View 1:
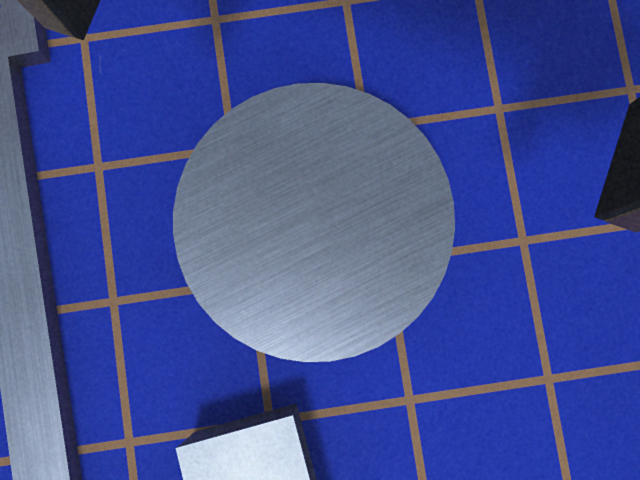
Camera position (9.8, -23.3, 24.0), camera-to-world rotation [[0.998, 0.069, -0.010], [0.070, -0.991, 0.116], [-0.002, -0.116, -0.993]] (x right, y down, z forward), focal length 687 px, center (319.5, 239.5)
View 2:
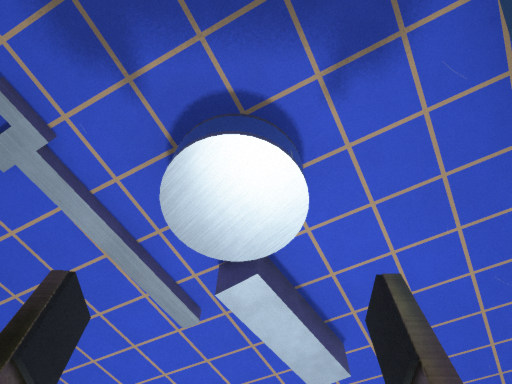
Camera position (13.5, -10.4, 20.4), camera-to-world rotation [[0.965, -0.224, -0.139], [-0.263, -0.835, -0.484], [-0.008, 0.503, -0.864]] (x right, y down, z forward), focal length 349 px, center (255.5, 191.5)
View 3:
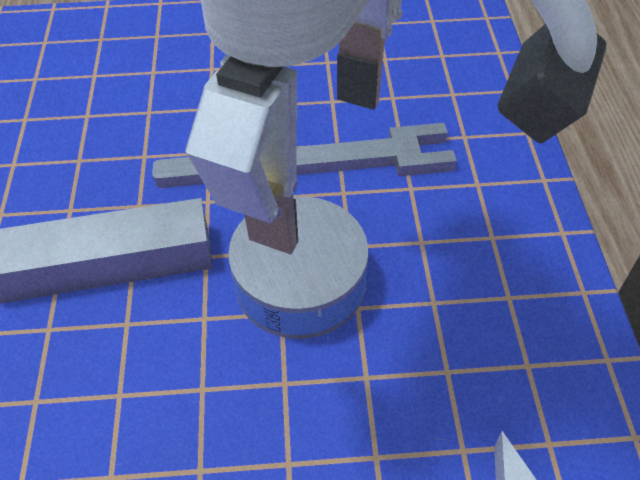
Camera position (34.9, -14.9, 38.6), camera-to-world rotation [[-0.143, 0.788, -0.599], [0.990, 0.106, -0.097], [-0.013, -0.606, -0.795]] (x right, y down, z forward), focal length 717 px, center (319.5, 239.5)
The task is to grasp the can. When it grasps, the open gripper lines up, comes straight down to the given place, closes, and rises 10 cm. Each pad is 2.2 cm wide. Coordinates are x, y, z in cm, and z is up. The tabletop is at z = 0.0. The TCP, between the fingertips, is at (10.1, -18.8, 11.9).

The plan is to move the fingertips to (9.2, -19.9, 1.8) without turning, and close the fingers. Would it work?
Yes
